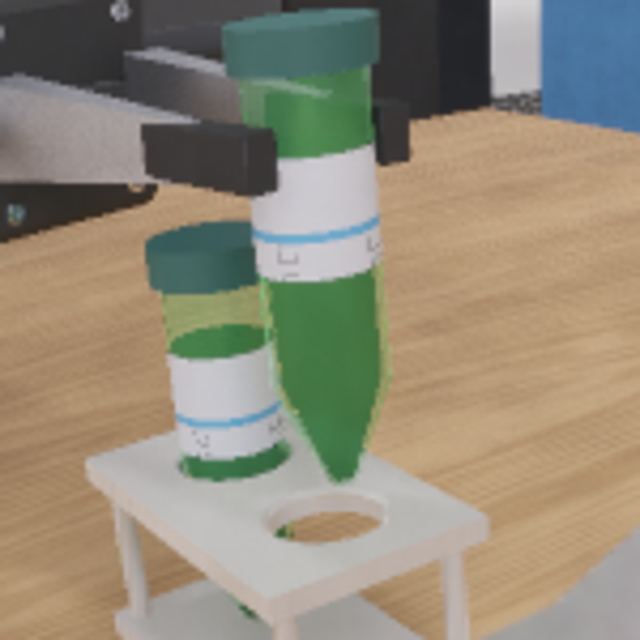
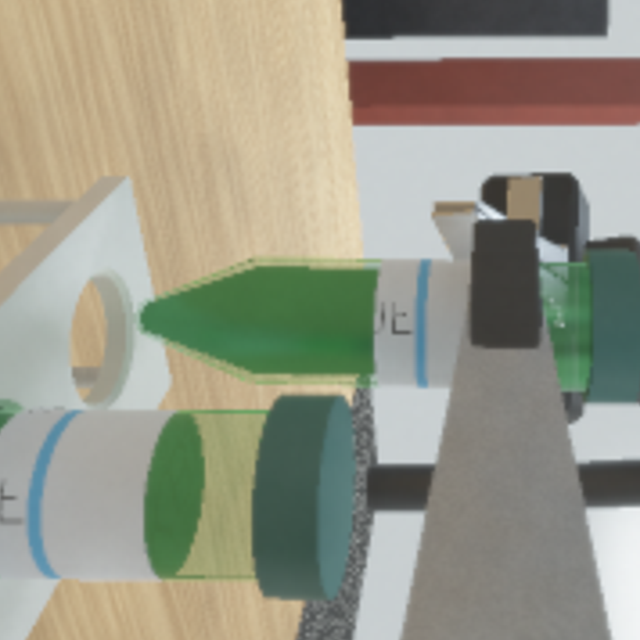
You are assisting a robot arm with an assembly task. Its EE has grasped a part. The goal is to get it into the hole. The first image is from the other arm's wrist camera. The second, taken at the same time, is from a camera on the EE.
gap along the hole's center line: 7.1 mm
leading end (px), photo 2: (141, 317)
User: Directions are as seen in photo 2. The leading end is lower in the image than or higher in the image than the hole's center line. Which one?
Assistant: higher
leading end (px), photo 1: (343, 479)
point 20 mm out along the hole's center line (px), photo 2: (209, 339)
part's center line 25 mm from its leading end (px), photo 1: (330, 364)
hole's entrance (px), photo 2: (105, 339)
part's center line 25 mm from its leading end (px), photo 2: (273, 320)
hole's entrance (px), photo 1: (326, 513)
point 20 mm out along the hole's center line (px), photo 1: (317, 422)
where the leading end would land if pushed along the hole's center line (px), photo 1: (346, 510)
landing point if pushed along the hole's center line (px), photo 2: (104, 317)
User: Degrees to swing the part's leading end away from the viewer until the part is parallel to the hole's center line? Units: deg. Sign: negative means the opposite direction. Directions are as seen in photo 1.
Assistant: -1
